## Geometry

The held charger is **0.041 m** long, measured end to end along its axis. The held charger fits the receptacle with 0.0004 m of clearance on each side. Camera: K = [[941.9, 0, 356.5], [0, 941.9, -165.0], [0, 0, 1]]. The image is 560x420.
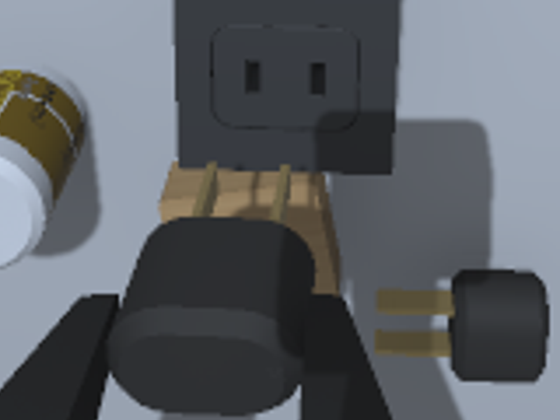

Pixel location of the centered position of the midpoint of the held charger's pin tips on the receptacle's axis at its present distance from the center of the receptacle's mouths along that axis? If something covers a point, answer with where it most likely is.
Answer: (273, 157)
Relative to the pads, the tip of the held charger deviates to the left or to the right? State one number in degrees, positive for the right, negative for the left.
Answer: +3
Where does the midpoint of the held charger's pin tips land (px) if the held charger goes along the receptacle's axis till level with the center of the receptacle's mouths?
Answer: (264, 97)
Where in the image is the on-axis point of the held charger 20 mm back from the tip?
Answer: (229, 260)
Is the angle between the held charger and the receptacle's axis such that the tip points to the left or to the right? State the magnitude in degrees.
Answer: 2° right
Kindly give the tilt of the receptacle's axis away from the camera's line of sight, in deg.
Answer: 32
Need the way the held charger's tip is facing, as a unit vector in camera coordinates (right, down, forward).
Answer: [0.05, -0.30, 0.95]
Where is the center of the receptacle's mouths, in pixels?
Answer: (285, 79)
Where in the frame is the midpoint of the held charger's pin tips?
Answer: (249, 177)
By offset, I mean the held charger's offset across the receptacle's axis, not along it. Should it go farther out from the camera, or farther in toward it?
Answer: Farther in toward the camera, 4.8 mm.
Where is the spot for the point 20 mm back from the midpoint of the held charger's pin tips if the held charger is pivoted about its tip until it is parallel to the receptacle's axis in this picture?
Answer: (234, 261)
